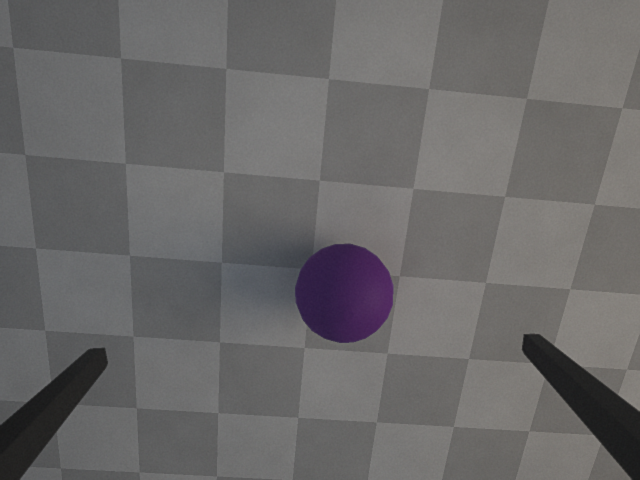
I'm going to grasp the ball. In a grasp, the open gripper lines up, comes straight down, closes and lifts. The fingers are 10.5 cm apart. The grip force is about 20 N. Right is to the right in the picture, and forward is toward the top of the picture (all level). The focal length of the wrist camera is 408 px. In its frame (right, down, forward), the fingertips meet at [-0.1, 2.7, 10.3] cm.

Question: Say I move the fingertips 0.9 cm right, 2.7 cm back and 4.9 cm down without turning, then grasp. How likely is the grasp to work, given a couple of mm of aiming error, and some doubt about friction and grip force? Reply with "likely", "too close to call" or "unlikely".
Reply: unlikely
